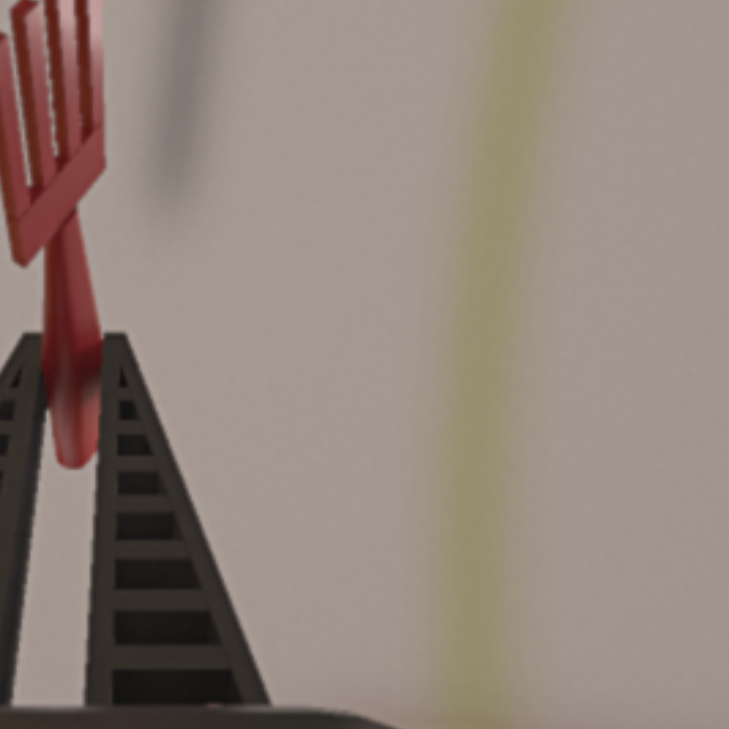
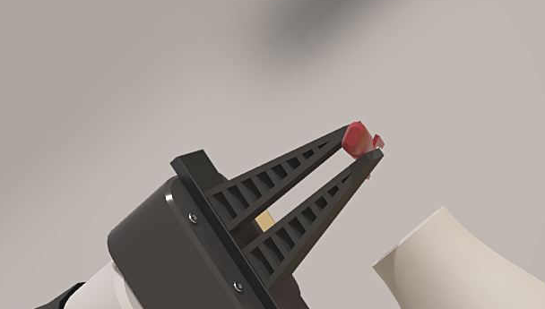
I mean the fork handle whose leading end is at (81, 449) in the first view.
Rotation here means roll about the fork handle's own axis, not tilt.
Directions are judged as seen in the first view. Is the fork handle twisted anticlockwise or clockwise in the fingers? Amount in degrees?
Clockwise, 31°

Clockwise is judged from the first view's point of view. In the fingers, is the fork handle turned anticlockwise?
No

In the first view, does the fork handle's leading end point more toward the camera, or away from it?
Away

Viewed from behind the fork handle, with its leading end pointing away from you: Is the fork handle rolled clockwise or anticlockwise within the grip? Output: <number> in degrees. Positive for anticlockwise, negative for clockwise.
-31
